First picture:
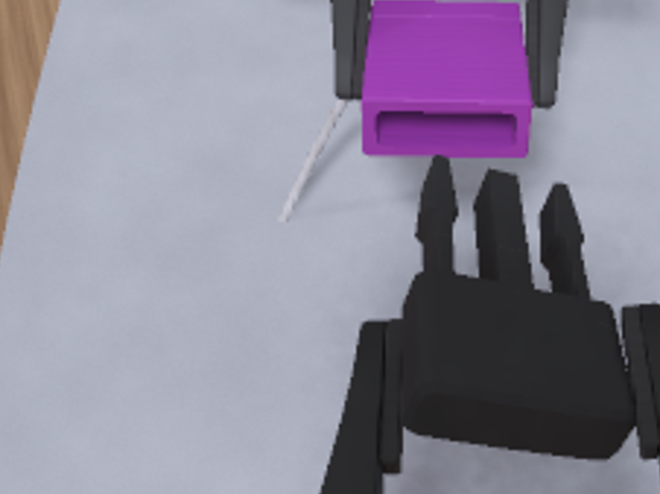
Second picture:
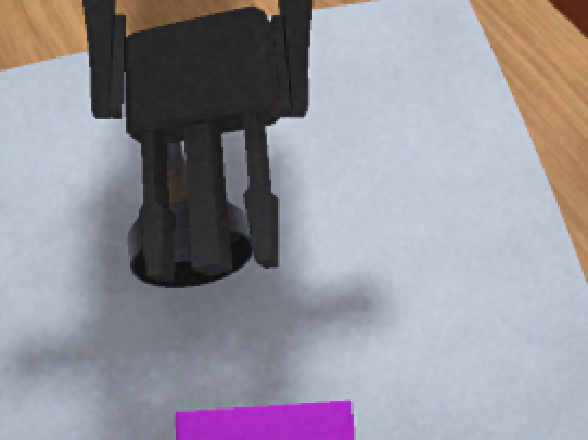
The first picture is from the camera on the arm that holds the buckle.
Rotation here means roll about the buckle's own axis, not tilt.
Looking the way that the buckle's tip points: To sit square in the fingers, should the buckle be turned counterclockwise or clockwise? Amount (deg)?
21.7° counterclockwise
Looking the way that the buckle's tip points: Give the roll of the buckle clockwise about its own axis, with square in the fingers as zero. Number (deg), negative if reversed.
+21.7
